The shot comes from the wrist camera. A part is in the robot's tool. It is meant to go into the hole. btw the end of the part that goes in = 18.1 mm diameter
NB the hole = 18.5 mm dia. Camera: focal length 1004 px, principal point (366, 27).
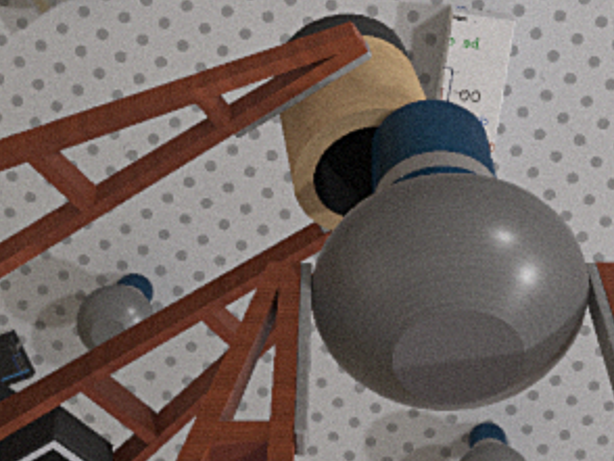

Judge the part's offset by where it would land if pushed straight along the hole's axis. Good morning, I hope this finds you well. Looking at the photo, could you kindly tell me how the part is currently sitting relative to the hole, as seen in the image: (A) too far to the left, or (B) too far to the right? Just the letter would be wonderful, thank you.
B

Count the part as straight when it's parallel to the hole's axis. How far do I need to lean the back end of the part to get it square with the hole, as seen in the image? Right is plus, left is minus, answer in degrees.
8.4°

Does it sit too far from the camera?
No.

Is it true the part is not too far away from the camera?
Yes

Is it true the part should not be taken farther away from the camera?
No

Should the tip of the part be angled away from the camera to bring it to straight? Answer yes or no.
no

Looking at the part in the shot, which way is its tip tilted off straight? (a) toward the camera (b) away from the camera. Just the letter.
b

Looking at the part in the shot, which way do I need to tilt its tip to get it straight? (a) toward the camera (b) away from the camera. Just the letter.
a
